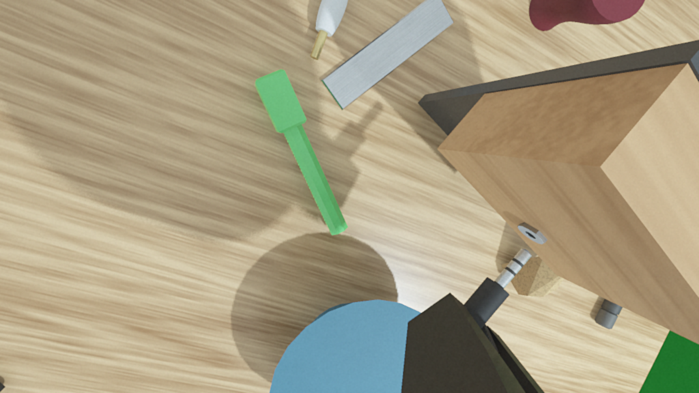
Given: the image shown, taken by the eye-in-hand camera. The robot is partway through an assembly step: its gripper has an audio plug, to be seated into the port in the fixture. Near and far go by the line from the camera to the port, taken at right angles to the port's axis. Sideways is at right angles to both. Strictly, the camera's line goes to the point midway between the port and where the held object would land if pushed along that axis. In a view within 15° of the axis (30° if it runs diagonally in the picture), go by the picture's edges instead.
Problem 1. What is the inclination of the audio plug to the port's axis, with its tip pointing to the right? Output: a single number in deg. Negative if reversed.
0
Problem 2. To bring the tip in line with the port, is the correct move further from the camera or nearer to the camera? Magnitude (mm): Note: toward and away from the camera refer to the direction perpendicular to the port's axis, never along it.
further, 2.2 mm
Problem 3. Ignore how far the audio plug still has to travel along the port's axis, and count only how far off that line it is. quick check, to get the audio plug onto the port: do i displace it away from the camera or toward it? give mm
away from the camera, 2.2 mm
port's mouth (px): (530, 234)
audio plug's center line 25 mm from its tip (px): (474, 313)
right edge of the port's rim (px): (535, 238)
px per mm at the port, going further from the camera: 0.8
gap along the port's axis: 5.3 mm
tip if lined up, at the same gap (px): (519, 247)
